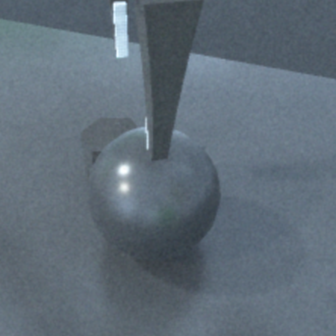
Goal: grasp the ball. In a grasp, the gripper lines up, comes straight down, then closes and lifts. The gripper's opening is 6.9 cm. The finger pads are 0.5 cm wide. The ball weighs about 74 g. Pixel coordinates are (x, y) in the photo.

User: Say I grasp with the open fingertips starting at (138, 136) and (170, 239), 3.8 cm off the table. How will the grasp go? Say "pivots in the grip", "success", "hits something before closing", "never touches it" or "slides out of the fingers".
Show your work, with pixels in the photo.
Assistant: Way in: clear.
The fingers overlap it by 2.4 cm from their tips.
Width at the pads: 5.9 cm
Once gripped, the pads press on it about 10° from head-on.
Weight: about 74 g
Center of mass: (153, 193), 0.1 cm horizontally from the middle of where it's gripped
The pads can hold that.
Answer: success
